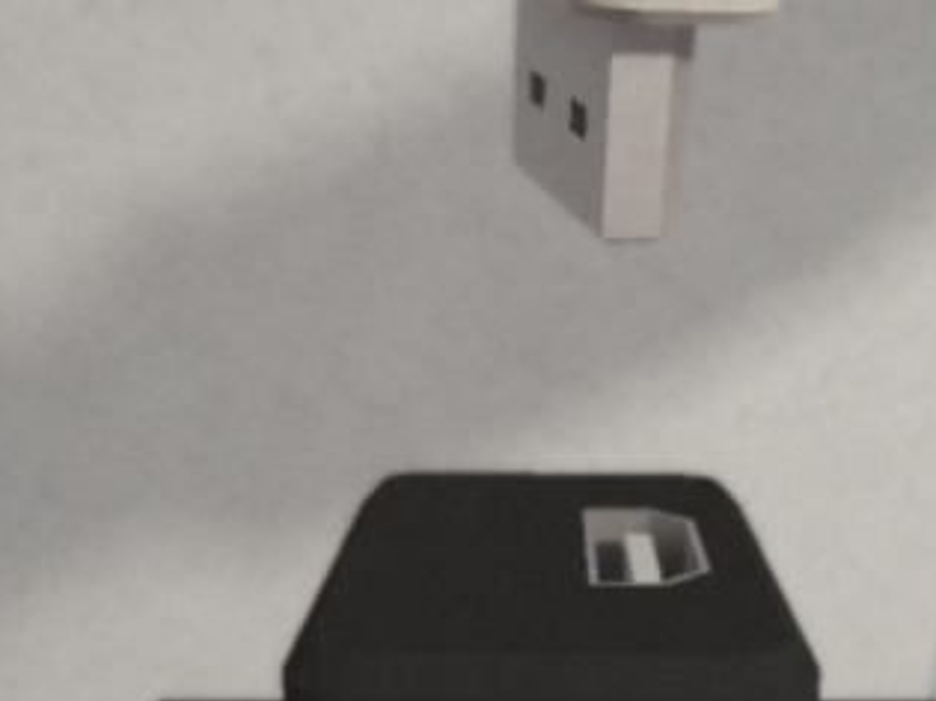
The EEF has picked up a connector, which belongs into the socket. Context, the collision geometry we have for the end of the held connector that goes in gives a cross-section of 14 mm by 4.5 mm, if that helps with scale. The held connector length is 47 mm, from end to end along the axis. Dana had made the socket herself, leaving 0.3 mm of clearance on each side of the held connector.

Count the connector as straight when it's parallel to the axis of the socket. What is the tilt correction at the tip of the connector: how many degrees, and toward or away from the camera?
11° toward the camera
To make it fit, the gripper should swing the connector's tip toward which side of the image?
Right
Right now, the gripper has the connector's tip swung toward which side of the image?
Left
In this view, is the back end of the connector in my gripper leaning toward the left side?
No
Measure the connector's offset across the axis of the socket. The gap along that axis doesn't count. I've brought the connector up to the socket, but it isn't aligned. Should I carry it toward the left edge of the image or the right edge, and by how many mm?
The right edge, 2.4 mm
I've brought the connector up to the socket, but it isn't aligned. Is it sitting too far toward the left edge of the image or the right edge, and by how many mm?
The left edge, 2.4 mm
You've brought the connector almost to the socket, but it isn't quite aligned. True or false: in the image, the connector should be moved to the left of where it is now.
False
